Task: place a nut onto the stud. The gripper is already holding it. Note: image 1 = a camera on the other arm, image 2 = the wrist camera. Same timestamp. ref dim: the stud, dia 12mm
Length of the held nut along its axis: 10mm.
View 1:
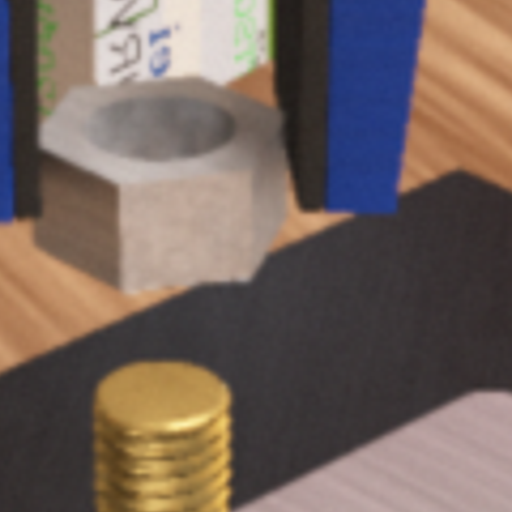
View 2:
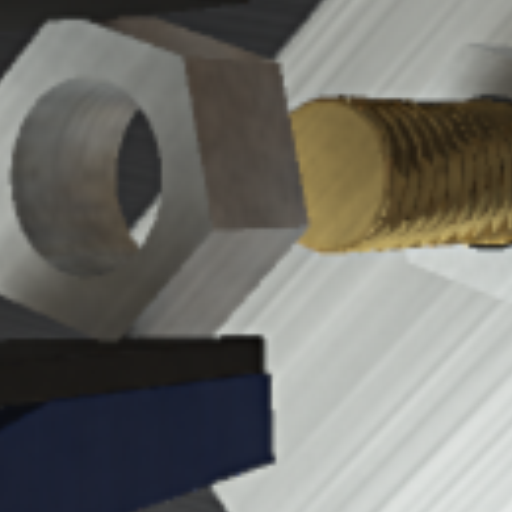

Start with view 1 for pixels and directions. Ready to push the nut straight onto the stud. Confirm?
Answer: Yes. It's lined up and straight, so slide it straight on.
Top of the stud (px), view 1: (161, 392)
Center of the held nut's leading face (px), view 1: (160, 235)
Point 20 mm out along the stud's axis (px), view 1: (160, 187)
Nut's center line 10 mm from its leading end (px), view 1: (159, 129)
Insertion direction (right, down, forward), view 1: [0.03, 0.89, 0.45]
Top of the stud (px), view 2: (323, 174)
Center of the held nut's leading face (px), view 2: (187, 176)
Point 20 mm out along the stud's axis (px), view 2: (143, 177)
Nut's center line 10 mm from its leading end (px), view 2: (86, 176)
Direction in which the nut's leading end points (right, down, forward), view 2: [0.51, 0.00, 0.86]
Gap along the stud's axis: 15.4 mm
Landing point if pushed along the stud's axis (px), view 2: (323, 174)
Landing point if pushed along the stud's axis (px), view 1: (161, 392)
